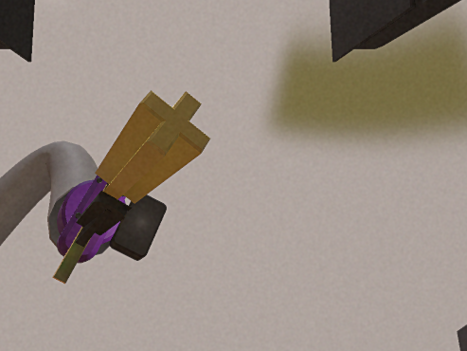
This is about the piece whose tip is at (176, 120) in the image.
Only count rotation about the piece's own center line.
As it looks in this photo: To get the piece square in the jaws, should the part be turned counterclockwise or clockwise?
Counterclockwise

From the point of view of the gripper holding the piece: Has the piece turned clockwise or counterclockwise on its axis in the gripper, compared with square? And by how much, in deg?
8° counterclockwise

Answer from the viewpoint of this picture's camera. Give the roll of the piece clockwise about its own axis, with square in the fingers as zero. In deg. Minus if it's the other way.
8
